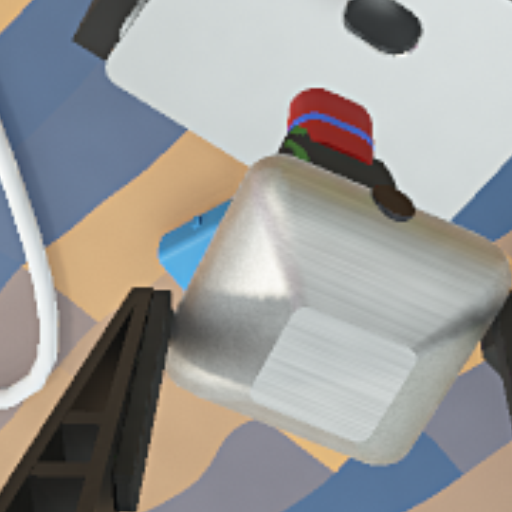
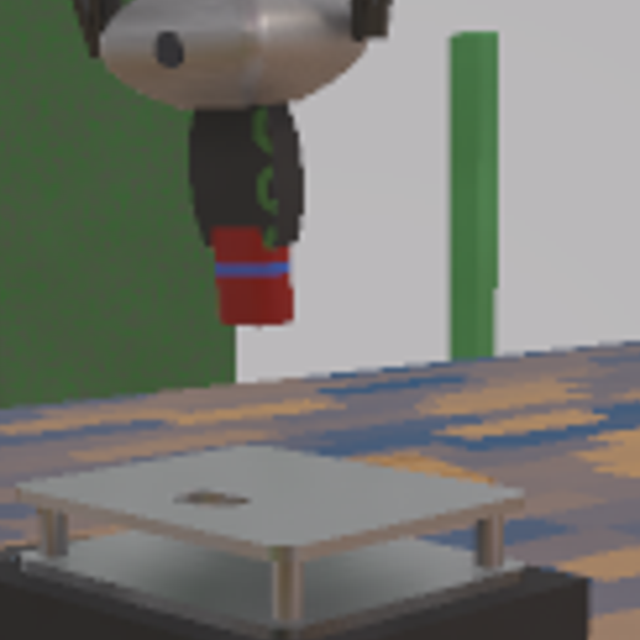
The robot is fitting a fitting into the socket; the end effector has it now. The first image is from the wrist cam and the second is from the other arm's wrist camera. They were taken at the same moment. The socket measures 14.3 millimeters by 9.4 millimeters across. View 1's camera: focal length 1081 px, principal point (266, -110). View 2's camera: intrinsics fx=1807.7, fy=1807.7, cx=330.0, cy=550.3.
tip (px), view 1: (330, 116)
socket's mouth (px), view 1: (382, 24)
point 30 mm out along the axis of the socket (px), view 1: (384, 120)
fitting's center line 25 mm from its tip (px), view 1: (331, 215)
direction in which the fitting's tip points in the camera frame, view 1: [0.05, -0.32, 0.95]
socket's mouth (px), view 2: (211, 498)
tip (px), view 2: (256, 322)
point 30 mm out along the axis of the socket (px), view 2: (206, 313)
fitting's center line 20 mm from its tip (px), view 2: (247, 194)
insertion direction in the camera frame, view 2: [0.01, 0.97, 0.23]
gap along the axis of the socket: 29 mm
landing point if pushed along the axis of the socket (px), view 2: (261, 498)
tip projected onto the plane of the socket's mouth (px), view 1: (336, 25)

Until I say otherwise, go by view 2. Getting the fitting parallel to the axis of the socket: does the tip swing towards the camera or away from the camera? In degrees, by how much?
2° towards

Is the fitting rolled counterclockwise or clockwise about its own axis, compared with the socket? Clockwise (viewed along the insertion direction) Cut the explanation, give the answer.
counterclockwise

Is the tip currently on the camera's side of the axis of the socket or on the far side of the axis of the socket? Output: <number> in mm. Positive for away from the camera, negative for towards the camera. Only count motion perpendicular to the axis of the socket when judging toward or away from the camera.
-2

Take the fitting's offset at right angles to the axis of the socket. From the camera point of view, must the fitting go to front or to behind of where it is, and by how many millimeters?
To behind, 2 mm

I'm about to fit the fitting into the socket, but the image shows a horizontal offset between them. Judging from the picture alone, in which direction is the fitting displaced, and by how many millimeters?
Right, 8 mm.

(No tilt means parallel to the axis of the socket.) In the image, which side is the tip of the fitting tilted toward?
Right

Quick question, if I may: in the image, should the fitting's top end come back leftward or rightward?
It should come back 3° rightward.

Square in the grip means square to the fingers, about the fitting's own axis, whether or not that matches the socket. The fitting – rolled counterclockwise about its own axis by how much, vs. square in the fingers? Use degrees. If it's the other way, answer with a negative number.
-26

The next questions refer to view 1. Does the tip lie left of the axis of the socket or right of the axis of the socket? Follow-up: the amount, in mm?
8 mm left

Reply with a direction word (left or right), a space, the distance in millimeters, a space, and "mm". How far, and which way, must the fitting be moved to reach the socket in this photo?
right 8 mm
